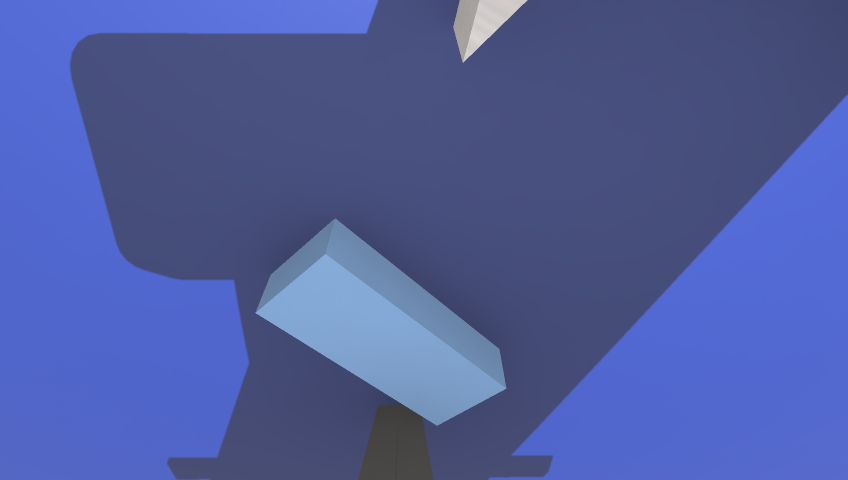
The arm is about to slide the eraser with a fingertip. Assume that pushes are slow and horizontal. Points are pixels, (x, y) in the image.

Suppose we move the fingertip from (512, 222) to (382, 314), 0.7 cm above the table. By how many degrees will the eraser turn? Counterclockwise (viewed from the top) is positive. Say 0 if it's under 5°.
26
